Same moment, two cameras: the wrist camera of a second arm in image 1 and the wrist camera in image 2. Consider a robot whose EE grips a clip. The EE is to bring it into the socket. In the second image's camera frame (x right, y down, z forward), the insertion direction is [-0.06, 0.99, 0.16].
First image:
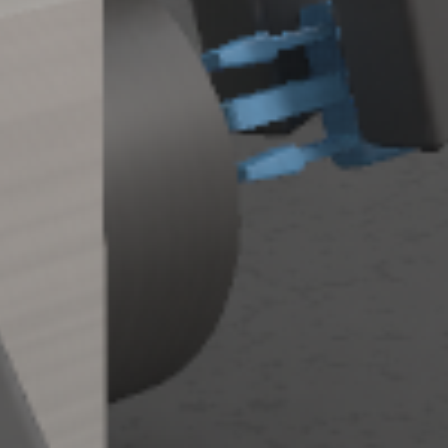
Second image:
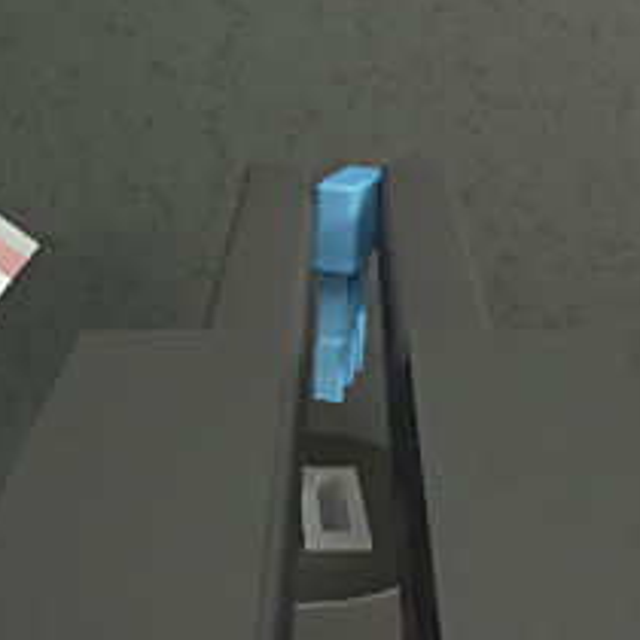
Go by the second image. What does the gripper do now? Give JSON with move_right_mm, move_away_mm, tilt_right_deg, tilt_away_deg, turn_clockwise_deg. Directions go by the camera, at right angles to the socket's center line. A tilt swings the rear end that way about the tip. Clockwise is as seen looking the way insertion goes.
{"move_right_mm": 0.1, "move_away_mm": 0.0, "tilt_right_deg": 0, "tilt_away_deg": 0, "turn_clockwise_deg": -19}
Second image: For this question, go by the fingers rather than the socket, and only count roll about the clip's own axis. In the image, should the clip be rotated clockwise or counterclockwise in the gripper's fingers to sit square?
counterclockwise
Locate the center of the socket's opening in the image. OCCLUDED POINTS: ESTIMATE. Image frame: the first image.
(98, 155)
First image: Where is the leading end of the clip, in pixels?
(221, 119)
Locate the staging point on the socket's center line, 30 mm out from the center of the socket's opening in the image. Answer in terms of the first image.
(256, 109)
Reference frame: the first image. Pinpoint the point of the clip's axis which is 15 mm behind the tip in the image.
(296, 97)
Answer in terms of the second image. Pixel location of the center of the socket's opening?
(332, 501)
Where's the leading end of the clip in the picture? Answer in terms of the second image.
(338, 381)
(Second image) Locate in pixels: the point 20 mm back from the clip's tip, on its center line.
(345, 274)
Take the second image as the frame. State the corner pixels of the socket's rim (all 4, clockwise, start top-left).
(314, 474), (341, 474), (351, 531), (321, 531)
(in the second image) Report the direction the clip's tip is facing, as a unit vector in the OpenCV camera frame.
[-0.06, 0.99, 0.16]
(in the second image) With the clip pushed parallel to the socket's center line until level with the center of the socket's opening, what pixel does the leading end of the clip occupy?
(331, 501)
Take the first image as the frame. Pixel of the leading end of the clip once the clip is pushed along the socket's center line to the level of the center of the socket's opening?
(98, 155)
